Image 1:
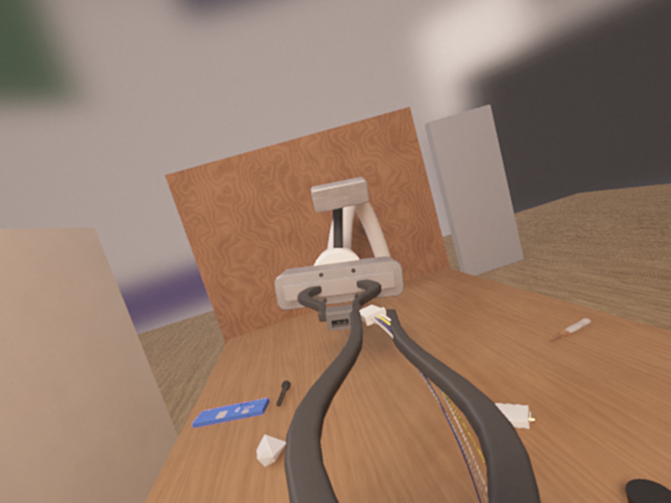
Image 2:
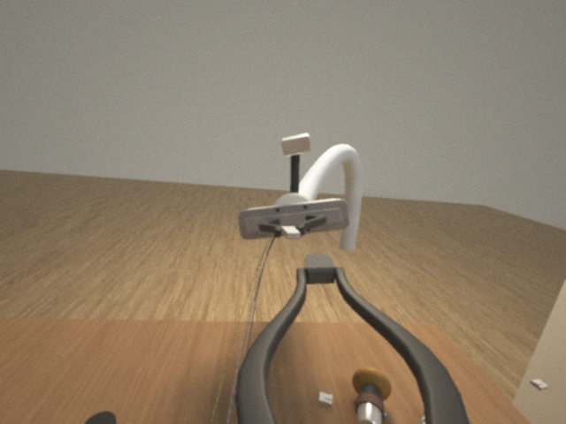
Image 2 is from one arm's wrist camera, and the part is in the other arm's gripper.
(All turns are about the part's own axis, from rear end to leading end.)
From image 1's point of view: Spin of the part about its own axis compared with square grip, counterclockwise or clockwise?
Counterclockwise
